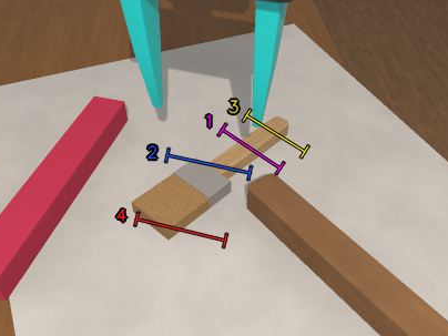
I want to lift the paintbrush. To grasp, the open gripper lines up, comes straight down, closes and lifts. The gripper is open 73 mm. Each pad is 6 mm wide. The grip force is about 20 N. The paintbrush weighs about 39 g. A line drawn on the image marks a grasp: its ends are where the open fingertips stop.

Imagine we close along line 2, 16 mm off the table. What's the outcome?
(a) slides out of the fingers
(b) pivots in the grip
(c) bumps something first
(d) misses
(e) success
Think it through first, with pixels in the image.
Open fingertips: (167, 155) and (249, 172)
Way in: clear.
Between the pads: nothing. They close 3 mm short of it.
Answer: d
